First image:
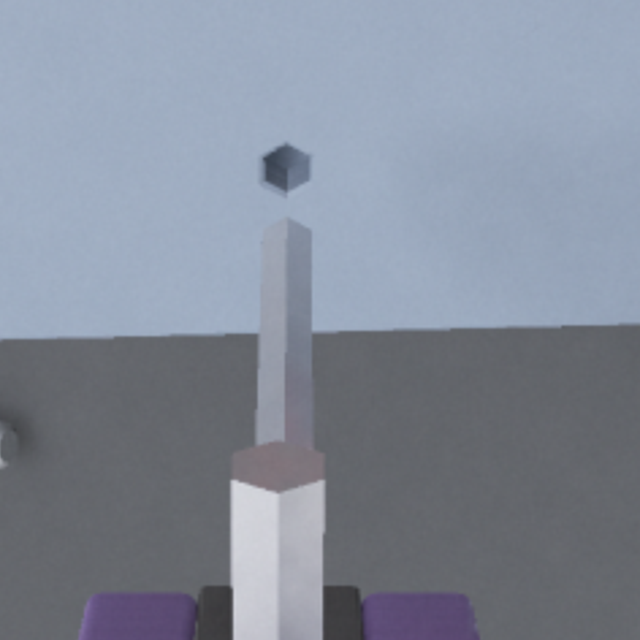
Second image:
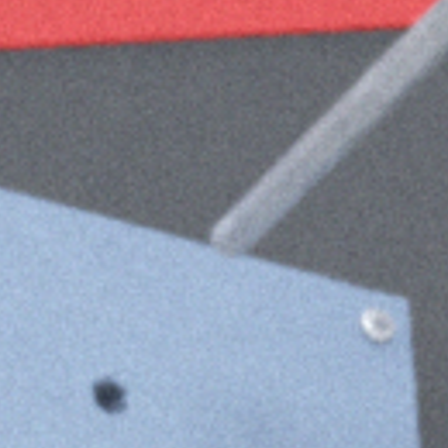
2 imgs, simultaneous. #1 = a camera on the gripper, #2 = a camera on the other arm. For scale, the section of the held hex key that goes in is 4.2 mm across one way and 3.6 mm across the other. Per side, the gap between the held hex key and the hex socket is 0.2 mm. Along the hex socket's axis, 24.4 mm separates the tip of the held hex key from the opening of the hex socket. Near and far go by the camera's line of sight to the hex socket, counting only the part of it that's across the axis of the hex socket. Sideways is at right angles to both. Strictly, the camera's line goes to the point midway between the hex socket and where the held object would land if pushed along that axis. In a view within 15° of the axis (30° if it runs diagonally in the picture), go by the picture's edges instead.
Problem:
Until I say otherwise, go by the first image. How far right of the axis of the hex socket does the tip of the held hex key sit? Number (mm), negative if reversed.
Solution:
0
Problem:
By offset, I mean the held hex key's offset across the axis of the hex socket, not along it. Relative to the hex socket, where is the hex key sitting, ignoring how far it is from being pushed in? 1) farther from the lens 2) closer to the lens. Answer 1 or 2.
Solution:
2
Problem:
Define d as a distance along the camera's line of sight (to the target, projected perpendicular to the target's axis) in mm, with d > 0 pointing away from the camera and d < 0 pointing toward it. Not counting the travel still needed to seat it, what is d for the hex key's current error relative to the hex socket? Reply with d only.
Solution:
-6
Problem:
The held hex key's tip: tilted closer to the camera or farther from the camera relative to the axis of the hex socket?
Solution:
farther
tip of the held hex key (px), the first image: (287, 240)
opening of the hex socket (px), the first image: (287, 170)
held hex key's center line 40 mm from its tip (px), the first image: (283, 523)
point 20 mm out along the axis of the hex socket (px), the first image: (287, 281)
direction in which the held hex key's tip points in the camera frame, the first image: [0.01, -0.48, 0.88]
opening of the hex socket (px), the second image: (112, 396)
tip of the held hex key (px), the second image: (226, 244)
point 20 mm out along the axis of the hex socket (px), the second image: (205, 311)
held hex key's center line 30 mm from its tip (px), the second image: (387, 82)
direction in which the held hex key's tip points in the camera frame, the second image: [-0.48, 0.37, 0.80]
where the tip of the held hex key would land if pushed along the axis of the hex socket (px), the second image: (112, 350)
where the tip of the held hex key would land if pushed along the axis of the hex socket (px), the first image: (286, 108)
